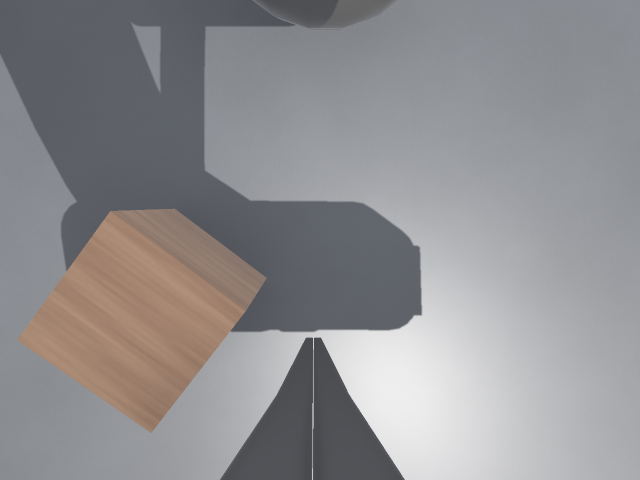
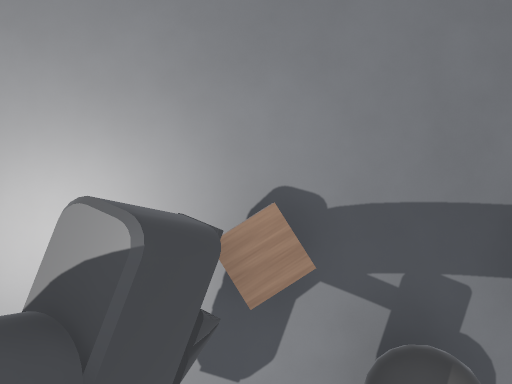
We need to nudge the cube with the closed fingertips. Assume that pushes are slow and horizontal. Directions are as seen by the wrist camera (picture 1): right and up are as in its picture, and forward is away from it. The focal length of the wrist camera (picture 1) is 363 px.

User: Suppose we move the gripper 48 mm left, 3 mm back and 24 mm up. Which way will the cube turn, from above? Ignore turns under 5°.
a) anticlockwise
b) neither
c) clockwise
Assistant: a

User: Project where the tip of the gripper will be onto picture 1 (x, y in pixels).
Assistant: (161, 279)

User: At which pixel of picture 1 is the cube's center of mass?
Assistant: (164, 303)

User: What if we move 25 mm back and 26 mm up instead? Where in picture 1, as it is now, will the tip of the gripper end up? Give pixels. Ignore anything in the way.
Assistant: (311, 280)
